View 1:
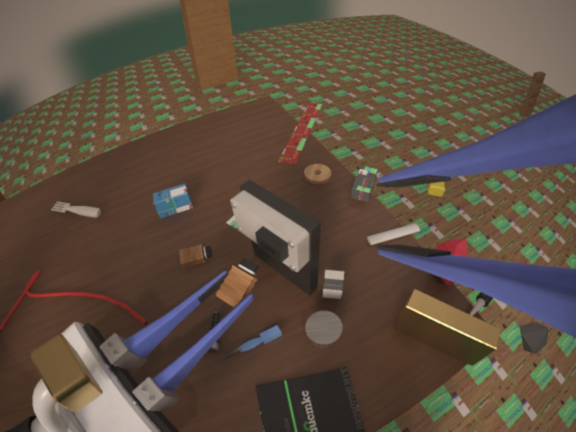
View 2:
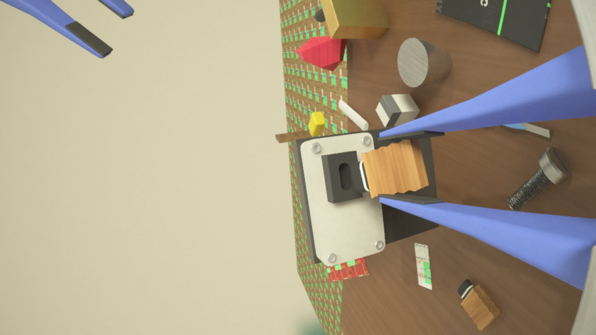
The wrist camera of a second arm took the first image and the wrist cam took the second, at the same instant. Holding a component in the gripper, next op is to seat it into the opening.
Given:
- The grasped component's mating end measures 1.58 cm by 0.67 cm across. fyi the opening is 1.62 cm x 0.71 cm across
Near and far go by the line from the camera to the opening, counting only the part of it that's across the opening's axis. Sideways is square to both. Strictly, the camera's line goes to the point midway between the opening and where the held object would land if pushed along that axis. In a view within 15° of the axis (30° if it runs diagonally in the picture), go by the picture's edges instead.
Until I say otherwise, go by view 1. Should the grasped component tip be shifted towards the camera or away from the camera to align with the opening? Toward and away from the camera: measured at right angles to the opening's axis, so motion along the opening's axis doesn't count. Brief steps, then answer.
View 1: tip at (251, 262), opening at (267, 248)
View 2: tip at (357, 178), opening at (345, 176)
Let g be the gap along the axis, d the offset away from view 1's camera, and s the offset downward in view 1
s ≈ -0.7 mm
In view 1 it looks 17.5 mm out along the axis: 0.93 g + 0.37 d = 17.5
In view 2 it looks 6.1 mm out along the axis: 0.4 g + 0.88 d + 0.26 s = 6.1
Solving: g = 19.5 mm, d = -1.7 mm
Answer: Away
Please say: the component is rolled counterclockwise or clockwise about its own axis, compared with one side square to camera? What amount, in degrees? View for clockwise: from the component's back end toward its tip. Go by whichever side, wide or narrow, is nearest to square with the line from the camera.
Counterclockwise, 28 degrees
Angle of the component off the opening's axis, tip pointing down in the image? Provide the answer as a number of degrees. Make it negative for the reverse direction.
-18
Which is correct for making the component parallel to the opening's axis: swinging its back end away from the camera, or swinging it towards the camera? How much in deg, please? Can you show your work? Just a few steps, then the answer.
If it were straight, the component would be seen about 72° from end-on
It's seen about 87° from end-on
Its back end leans 87 - 72 = 15° away from the camera, so its tip points towards the camera
Answer: Towards, 15 degrees
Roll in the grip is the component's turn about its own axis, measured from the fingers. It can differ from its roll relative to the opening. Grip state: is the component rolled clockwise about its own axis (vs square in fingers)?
No
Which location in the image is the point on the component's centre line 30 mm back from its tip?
(232, 294)
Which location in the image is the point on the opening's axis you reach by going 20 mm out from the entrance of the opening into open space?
(250, 263)
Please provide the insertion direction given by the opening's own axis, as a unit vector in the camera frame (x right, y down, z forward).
[0.67, -0.57, 0.48]
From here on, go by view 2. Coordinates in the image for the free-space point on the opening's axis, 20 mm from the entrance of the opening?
(360, 178)
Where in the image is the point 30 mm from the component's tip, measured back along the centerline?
(404, 166)
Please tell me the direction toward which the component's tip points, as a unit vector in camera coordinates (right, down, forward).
[-0.55, 0.20, 0.81]
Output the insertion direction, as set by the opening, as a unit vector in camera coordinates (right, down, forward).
[-0.24, 0.00, 0.97]
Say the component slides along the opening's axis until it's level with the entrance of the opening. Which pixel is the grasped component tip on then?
(342, 176)
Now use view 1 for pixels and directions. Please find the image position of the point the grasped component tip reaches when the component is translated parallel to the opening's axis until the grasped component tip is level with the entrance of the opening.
(267, 247)
